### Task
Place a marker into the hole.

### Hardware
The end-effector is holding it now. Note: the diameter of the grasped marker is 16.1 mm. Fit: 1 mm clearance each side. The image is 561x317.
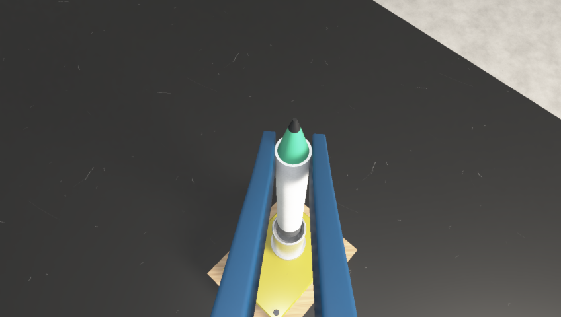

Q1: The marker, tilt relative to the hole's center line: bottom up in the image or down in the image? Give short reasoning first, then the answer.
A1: Bottom at (289, 226)
50 mm back along its center line: (290, 199)
If it were straight, that would be at (290, 204)
The difference has a component of 5.0 px up in the image
At about 1.7 px/mm, that's 5.0 / 1.7 = 2.9 mm
Its back end leans asin(2.9 / 50) = 3° that way, so its bottom points down in the image
=> down

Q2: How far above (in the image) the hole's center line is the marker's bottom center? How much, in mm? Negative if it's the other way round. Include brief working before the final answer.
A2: Bottom at (289, 226), hole at (289, 227)
Gap along the axis ≈ 0.6 mm
Pushed straight in, it lands at (289, 226)
Its miss has a component of 1.5 px up in the image
Scale that way ≈ 1.44 px/mm
Offset = 1.5 / 1.44 = 1.0 mm
=> 1.0

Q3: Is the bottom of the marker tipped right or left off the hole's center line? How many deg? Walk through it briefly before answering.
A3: Bottom at (289, 226)
50 mm back along its center line: (290, 199)
If it were straight, that would be at (290, 204)
The difference has a component of 0.1 px right
At about 1.77 px/mm, that's 0.1 / 1.77 = 0.1 mm
Its back end leans asin(0.1 / 50) = 0° that way
=> 0°

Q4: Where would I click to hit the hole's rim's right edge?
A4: (302, 227)

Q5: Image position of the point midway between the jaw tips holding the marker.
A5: (293, 150)

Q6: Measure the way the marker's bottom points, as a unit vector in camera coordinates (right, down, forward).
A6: [0.00, 0.47, 0.88]

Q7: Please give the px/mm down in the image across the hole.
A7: 1.4

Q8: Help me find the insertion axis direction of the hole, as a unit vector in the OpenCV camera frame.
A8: [0.01, 0.42, 0.91]

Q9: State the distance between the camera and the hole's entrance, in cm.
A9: 26.0 cm

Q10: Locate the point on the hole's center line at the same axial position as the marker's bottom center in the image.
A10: (289, 227)
